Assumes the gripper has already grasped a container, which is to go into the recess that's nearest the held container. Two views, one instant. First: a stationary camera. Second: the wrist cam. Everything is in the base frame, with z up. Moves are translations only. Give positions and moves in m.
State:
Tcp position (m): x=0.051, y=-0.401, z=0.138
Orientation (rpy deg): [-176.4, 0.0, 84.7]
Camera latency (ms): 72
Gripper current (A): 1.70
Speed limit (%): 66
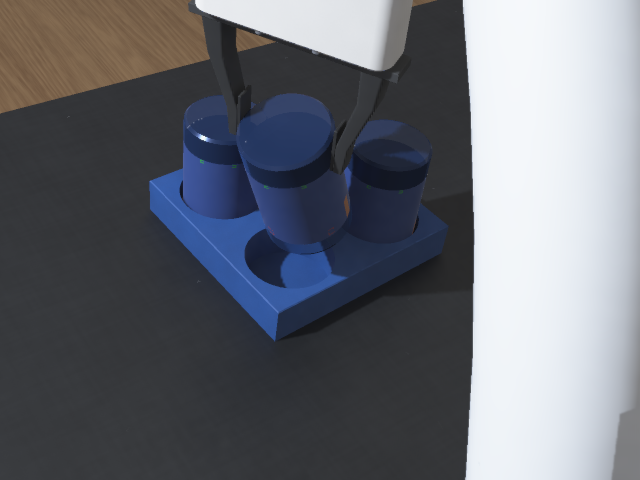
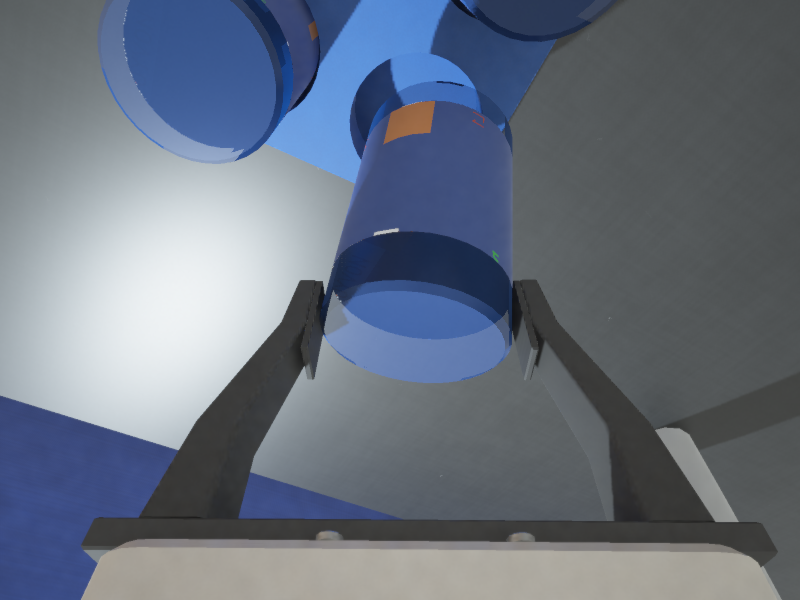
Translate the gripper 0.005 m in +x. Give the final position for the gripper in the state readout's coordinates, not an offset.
x=0.056, y=-0.401, z=0.138
